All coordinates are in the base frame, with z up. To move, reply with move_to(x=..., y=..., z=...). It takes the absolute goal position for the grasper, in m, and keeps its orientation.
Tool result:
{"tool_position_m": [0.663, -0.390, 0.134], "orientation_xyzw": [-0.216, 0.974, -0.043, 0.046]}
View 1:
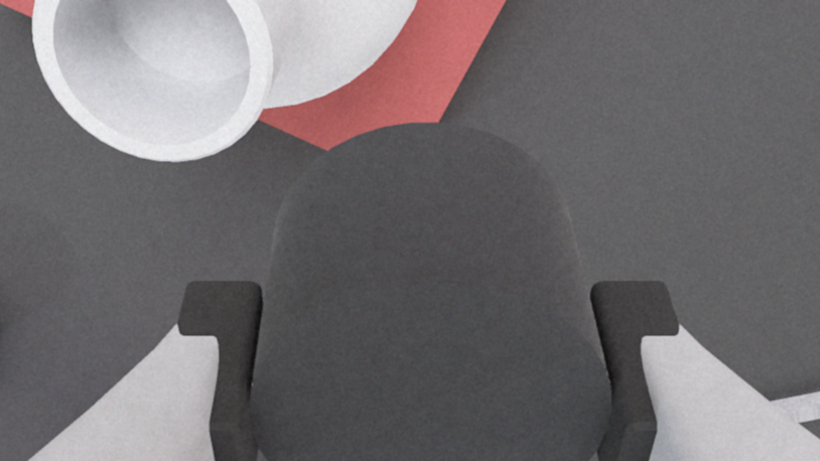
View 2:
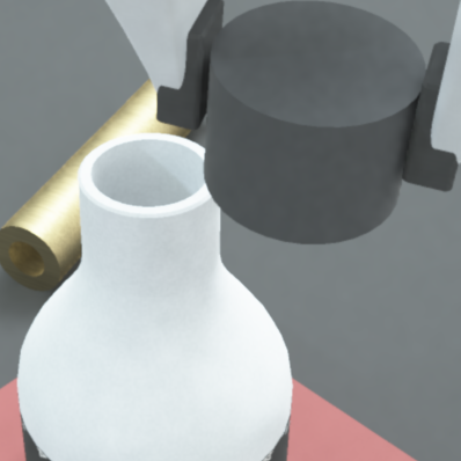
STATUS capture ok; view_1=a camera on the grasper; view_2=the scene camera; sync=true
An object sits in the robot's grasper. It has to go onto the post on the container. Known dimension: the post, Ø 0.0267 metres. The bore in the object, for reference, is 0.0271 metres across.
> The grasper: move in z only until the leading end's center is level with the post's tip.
move_to(x=0.663, y=-0.390, z=0.118)
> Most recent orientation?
[-0.216, 0.974, -0.043, 0.046]
